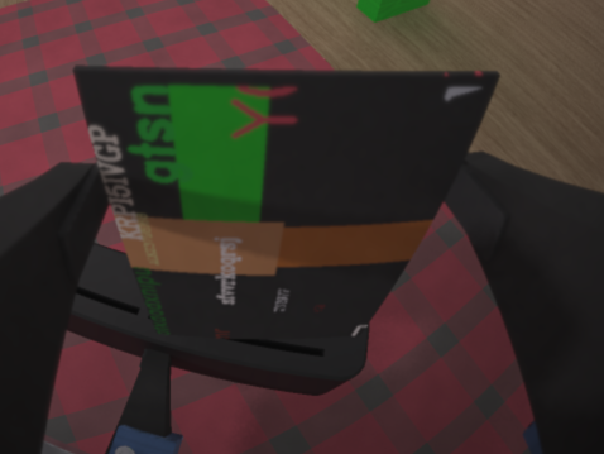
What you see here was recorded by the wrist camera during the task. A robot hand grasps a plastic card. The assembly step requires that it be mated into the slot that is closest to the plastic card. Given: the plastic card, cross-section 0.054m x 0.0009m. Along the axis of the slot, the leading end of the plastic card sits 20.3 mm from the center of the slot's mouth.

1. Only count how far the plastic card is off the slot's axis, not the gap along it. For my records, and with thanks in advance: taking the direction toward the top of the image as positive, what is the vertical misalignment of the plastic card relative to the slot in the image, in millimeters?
-5.7 mm
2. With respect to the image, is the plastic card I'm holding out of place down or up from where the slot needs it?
down
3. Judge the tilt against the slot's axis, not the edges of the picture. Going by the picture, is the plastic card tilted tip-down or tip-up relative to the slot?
tip-down
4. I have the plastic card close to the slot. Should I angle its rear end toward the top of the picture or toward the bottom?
Bottom
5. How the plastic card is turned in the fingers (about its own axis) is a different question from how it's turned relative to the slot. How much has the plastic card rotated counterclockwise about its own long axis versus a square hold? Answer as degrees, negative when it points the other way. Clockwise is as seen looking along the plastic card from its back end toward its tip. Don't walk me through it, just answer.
-3
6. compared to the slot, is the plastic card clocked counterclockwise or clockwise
counterclockwise
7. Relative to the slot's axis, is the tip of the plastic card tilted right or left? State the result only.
right
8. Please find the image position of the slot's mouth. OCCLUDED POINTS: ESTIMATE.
(235, 337)
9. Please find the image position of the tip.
(259, 337)
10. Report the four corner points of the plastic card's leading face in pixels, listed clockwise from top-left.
(162, 331), (354, 332), (355, 335), (161, 334)
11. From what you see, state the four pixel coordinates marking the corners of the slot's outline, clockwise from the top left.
(150, 310), (324, 348), (323, 356), (147, 318)
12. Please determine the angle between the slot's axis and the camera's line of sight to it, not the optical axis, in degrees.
16
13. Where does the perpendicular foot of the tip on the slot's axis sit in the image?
(241, 318)
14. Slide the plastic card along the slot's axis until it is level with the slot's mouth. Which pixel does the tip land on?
(251, 354)
